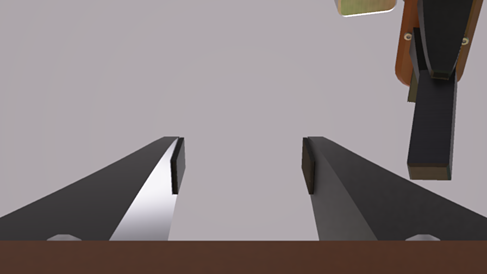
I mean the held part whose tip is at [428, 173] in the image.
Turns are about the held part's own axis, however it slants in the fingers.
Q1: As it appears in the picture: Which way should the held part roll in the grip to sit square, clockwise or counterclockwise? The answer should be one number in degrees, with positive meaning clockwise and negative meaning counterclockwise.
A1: +15
